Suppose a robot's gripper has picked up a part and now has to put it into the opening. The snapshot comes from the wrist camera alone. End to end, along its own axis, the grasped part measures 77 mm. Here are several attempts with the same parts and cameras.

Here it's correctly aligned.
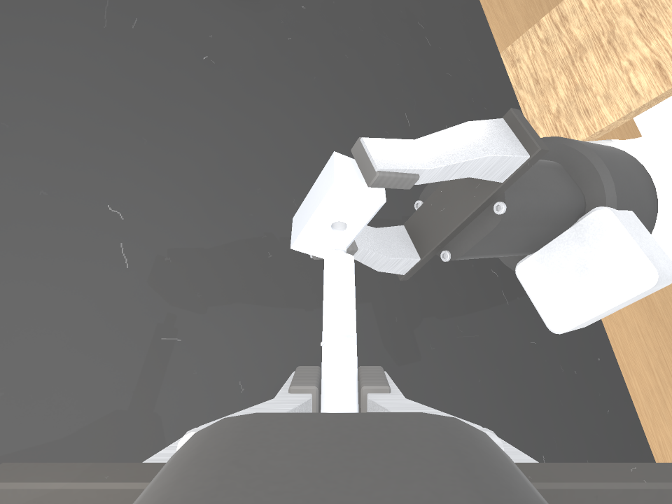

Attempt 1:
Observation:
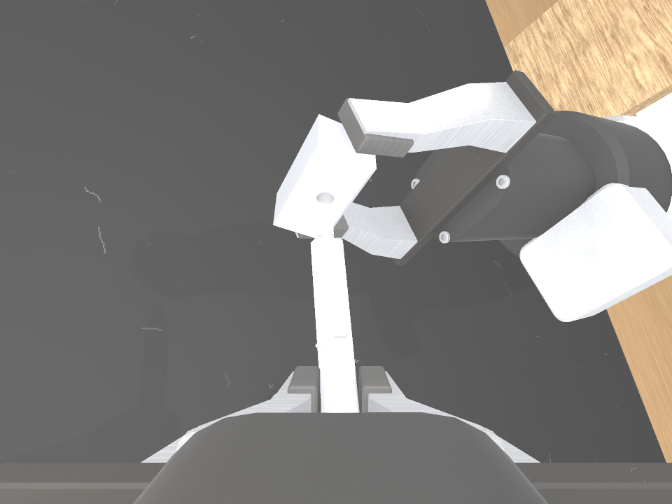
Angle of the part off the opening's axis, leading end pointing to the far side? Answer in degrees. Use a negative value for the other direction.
-15
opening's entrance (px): (325, 199)
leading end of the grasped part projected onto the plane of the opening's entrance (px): (325, 206)
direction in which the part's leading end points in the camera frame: [-0.08, -0.92, 0.39]

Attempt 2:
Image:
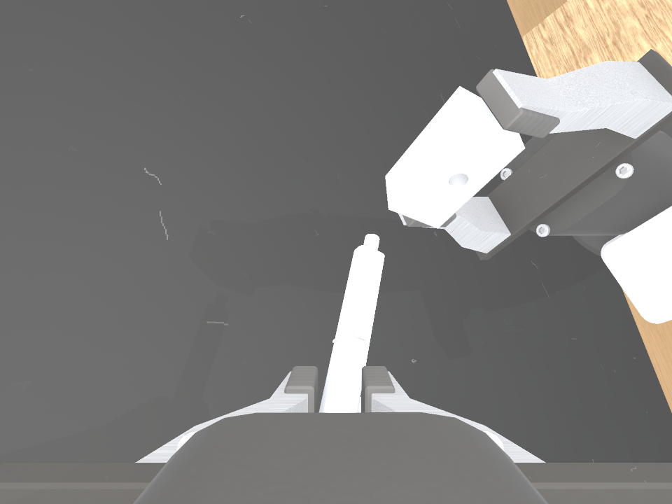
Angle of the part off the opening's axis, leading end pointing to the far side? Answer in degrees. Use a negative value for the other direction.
-3
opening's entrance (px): (458, 181)
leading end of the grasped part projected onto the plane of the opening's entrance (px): (372, 236)
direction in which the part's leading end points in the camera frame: [0.20, -0.83, 0.53]

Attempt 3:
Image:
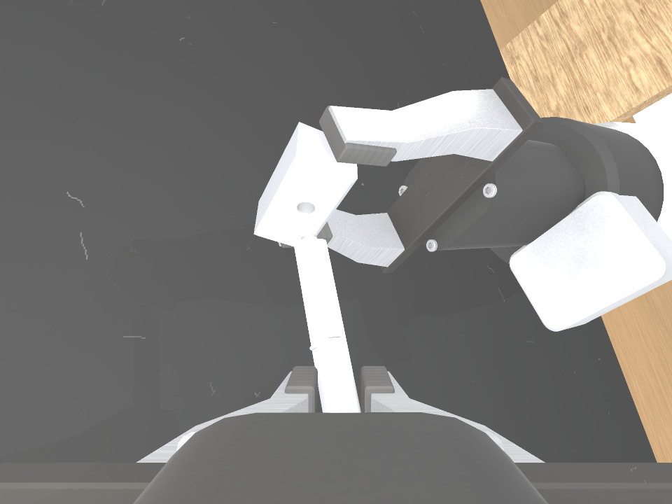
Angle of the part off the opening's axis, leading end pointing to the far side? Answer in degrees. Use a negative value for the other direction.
-15
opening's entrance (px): (305, 208)
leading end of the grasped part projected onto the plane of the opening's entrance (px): (307, 216)
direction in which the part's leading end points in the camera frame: [-0.19, -0.91, 0.38]

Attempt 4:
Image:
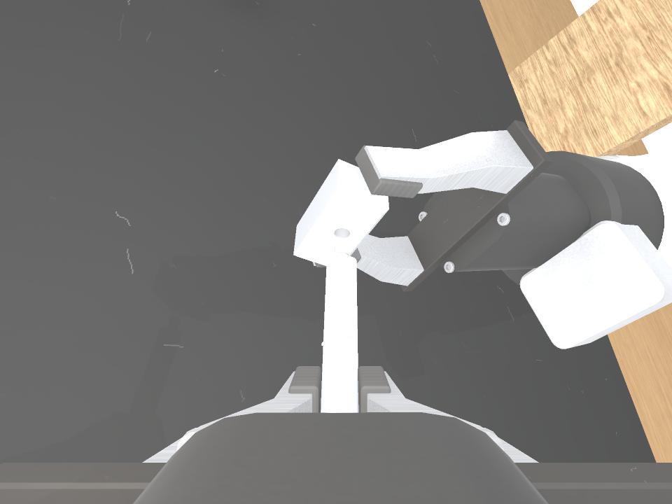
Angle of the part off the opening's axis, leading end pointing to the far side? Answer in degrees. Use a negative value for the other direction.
0
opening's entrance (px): (342, 233)
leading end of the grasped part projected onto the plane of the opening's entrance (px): (342, 233)
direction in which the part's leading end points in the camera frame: [0.02, -0.76, 0.64]

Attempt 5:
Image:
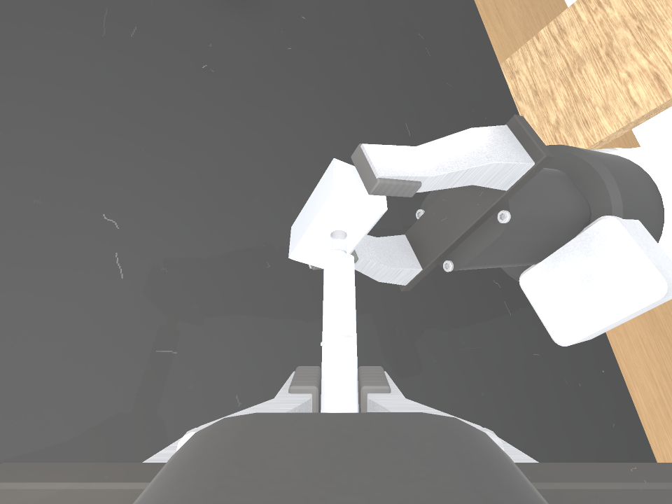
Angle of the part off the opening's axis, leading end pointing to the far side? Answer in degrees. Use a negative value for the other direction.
-1
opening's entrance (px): (338, 235)
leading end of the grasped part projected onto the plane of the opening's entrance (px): (339, 239)
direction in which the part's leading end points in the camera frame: [0.00, -0.79, 0.62]

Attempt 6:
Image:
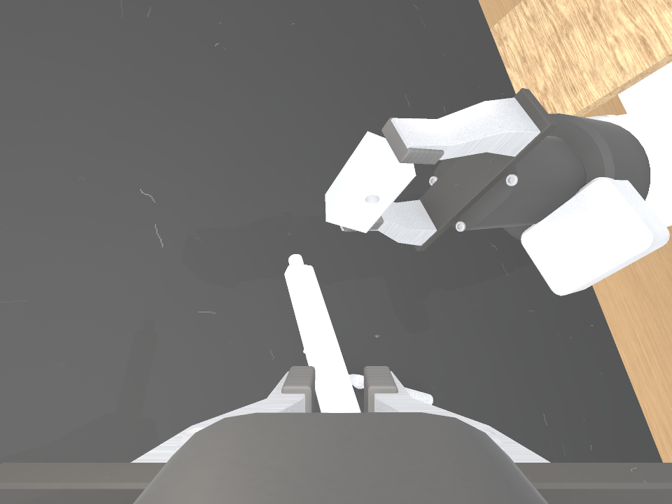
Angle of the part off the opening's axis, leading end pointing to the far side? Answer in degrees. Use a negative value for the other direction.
+9
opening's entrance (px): (372, 200)
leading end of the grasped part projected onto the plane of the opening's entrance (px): (296, 199)
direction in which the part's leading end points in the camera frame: [-0.27, -0.68, 0.68]

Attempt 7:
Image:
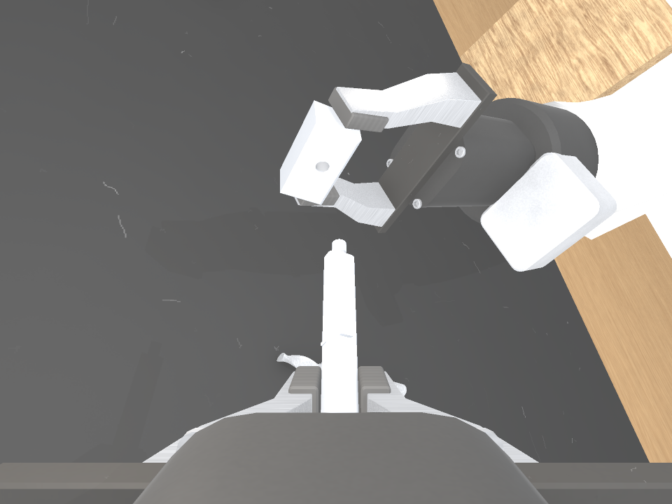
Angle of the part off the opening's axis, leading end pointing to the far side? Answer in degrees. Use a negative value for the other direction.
-1
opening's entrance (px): (322, 167)
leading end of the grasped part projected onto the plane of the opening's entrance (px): (329, 164)
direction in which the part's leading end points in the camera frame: [0.00, -0.79, 0.62]
